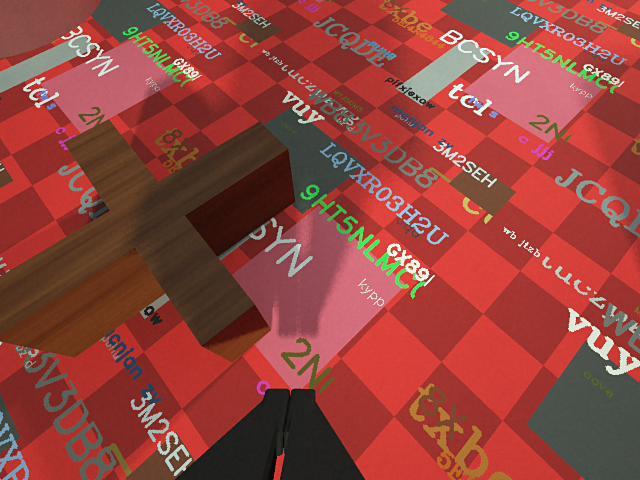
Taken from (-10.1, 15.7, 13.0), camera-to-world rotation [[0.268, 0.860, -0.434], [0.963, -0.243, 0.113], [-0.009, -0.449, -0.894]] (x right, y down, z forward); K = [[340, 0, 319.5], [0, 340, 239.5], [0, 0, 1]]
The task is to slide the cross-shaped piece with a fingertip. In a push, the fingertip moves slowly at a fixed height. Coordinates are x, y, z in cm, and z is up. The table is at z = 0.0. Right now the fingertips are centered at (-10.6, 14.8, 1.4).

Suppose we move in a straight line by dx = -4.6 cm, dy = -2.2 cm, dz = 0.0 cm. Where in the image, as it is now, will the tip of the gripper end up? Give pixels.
(201, 279)

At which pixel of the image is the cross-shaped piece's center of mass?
(168, 237)

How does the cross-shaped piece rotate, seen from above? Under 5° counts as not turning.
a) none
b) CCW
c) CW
a
